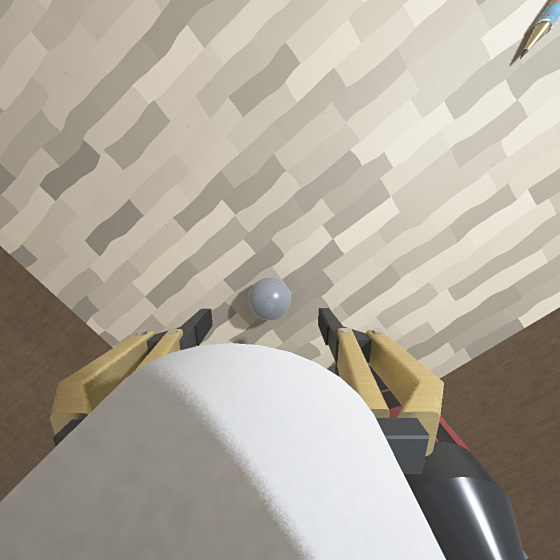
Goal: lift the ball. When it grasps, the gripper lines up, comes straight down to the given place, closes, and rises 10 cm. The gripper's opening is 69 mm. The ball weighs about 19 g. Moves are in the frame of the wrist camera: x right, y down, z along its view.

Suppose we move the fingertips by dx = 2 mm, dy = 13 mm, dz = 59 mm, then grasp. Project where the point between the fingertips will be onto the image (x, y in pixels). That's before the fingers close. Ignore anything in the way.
(271, 320)

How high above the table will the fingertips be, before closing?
24 mm

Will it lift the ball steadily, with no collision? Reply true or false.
false

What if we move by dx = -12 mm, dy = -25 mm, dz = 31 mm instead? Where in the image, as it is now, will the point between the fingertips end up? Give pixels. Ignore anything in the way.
(253, 278)

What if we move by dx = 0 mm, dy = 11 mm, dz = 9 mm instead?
(266, 330)
